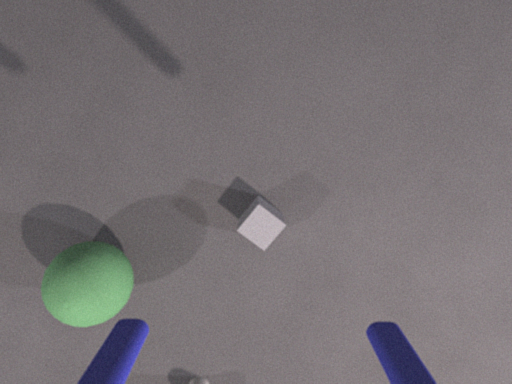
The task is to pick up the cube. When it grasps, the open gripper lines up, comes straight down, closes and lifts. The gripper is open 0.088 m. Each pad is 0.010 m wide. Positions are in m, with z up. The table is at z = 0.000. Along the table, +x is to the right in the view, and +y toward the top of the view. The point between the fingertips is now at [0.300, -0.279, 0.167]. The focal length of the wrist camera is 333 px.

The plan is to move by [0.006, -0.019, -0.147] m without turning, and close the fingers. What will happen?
It slips out as the fingers close.

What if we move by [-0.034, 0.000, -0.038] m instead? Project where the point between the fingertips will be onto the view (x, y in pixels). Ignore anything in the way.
[191, 282]

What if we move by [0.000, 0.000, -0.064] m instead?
[256, 259]

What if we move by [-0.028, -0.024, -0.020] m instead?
[199, 345]

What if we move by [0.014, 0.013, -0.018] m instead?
[288, 278]

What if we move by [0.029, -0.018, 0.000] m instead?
[325, 366]

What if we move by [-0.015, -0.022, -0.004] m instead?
[223, 366]

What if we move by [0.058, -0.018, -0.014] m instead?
[383, 341]

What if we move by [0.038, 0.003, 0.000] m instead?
[352, 321]
